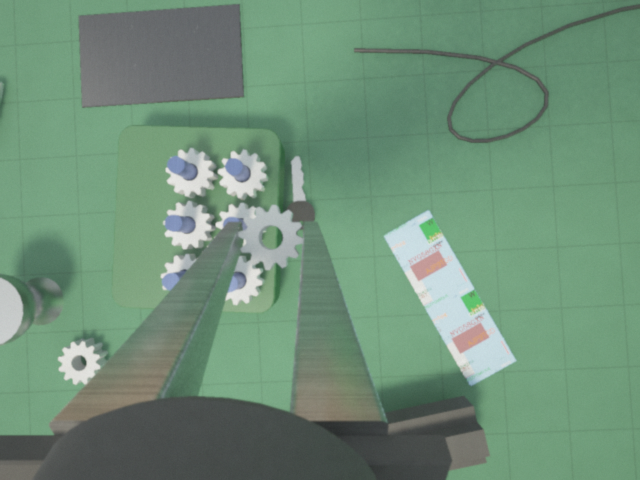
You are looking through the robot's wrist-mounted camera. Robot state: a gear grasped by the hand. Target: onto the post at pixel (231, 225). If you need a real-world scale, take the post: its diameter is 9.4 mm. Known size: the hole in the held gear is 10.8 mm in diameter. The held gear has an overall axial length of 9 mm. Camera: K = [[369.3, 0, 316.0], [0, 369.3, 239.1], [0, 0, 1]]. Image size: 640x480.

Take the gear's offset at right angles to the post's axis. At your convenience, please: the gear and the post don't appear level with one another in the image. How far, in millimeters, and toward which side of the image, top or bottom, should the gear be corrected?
Toward the top, 7 mm

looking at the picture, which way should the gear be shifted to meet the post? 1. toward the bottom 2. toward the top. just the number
2

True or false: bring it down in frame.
False

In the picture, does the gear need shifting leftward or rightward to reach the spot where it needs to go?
It needs shifting leftward.
